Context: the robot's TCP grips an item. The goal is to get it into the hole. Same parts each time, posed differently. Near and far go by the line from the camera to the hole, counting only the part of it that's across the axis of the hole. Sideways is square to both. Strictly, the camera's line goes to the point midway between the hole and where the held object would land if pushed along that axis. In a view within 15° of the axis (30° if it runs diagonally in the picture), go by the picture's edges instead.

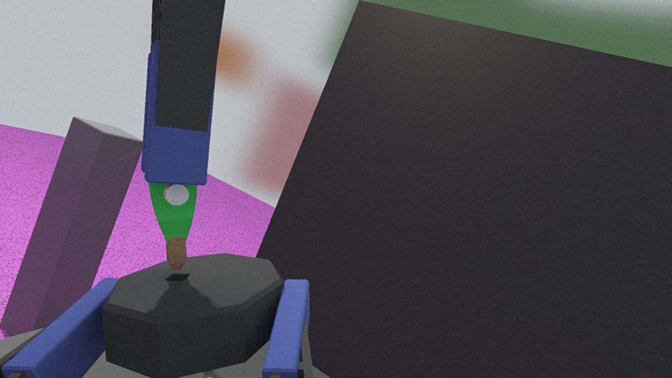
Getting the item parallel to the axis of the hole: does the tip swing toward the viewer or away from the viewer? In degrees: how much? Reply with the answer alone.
0.3° toward
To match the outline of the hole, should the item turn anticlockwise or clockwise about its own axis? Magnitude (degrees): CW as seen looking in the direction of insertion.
31.9° clockwise
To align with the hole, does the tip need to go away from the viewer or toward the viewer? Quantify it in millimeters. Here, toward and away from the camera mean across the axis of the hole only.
1.9 mm toward
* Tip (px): [177, 269]
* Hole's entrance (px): [177, 277]
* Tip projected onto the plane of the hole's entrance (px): [177, 275]
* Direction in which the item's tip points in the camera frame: [-0.01, 0.99, 0.13]
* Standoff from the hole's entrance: 2.0 mm

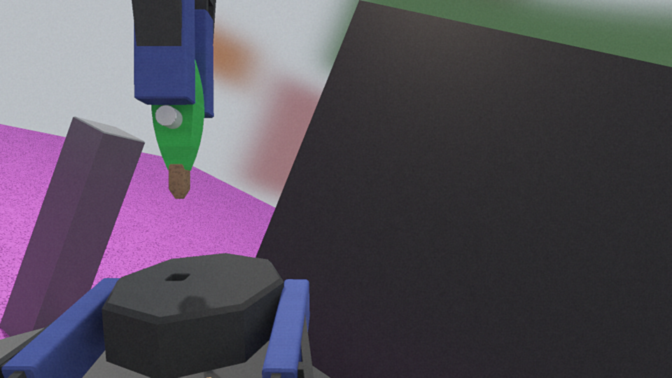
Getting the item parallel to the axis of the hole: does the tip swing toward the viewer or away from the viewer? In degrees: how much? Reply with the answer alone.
8.5° away
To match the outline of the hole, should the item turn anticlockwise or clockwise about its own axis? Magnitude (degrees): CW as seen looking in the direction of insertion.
2.5° clockwise
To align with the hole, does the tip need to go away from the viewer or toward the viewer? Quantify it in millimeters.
7.2 mm toward
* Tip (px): [179, 199]
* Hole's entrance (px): [177, 277]
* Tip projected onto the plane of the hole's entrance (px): [183, 268]
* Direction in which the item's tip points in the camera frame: [0.02, 1.00, -0.02]
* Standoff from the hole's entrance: 23.6 mm

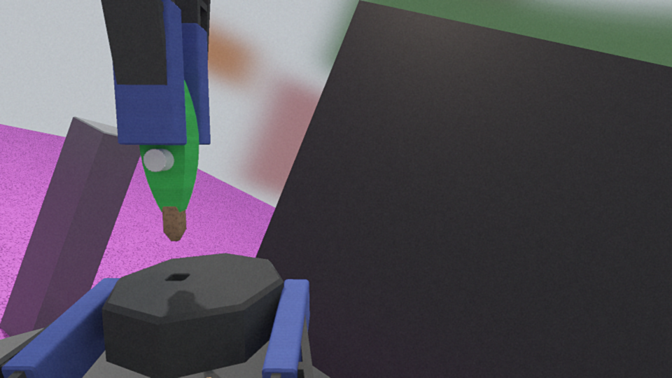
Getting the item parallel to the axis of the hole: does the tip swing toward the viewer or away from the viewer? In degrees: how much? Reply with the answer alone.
0.0°
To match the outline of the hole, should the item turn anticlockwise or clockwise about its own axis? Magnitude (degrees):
0.0°
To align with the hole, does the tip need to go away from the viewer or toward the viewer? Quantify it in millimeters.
0.0 mm
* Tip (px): [175, 240]
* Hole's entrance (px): [177, 277]
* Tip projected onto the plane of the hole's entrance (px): [177, 277]
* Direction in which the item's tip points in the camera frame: [-0.01, 0.99, 0.13]
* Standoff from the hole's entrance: 11.8 mm

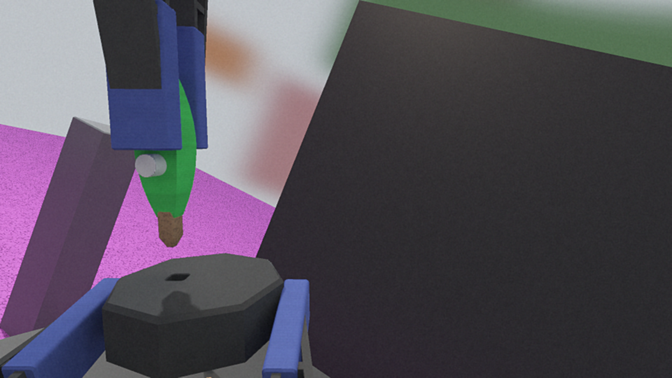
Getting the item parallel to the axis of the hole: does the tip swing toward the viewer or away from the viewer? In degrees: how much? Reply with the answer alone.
0.0°
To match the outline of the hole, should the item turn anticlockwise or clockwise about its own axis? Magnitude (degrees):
7.7° anticlockwise
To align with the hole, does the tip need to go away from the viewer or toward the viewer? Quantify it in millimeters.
1.3 mm away
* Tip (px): [171, 246]
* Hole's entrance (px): [177, 277]
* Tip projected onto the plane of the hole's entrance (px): [173, 279]
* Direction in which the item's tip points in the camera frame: [-0.01, 0.99, 0.13]
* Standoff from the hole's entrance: 10.4 mm

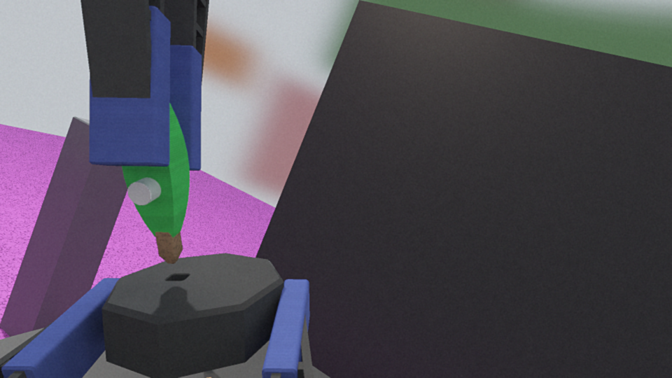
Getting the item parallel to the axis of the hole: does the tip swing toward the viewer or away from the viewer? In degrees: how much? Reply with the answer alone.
10.1° toward
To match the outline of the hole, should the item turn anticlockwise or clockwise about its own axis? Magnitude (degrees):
3.5° anticlockwise
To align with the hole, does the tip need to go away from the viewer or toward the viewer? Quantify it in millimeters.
2.3 mm away
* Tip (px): [172, 261]
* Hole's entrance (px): [177, 277]
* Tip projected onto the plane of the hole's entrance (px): [173, 280]
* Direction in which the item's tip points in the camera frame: [-0.01, 0.95, 0.32]
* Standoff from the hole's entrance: 5.9 mm

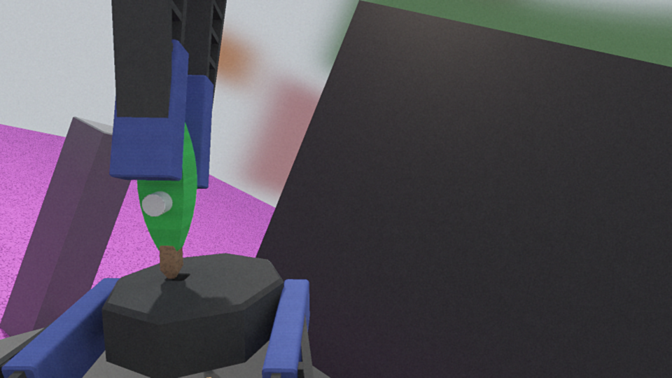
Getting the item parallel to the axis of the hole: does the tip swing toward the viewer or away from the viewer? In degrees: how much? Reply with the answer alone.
3.9° toward
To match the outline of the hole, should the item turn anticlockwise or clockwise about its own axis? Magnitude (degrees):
1.9° clockwise
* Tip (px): [172, 276]
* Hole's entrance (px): [177, 277]
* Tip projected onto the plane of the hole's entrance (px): [172, 277]
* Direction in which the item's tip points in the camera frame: [-0.05, 0.98, 0.18]
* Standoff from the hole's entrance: 0.2 mm

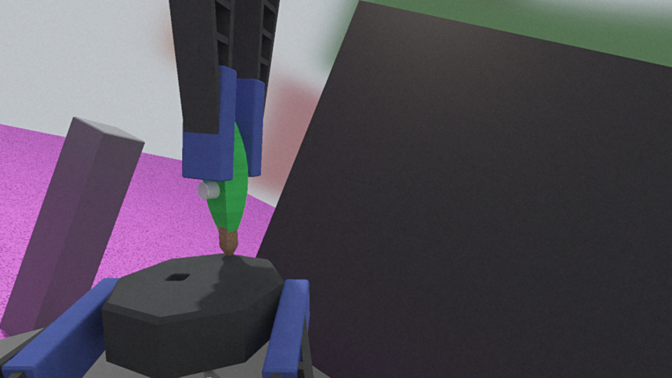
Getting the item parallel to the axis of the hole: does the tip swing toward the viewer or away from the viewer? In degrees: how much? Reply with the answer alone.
2.1° away
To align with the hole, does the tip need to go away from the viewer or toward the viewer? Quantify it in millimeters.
16.8 mm toward
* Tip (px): [229, 254]
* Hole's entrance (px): [177, 277]
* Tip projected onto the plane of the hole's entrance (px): [229, 255]
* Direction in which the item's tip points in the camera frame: [0.02, 0.99, 0.10]
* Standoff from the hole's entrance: 0.2 mm

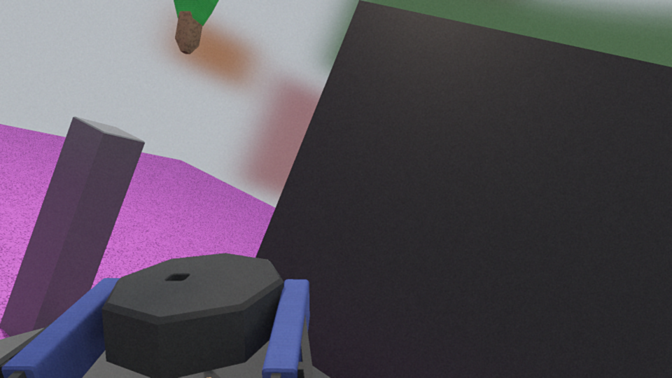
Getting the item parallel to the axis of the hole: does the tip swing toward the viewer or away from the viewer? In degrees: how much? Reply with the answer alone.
3.7° away
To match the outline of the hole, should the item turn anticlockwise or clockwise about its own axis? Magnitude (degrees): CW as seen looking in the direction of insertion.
16.8° anticlockwise
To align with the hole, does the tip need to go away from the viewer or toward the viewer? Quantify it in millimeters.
3.0 mm toward
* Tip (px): [185, 52]
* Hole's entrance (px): [177, 277]
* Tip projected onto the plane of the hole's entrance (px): [195, 271]
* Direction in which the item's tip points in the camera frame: [-0.16, 0.99, -0.01]
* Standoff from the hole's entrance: 68.8 mm
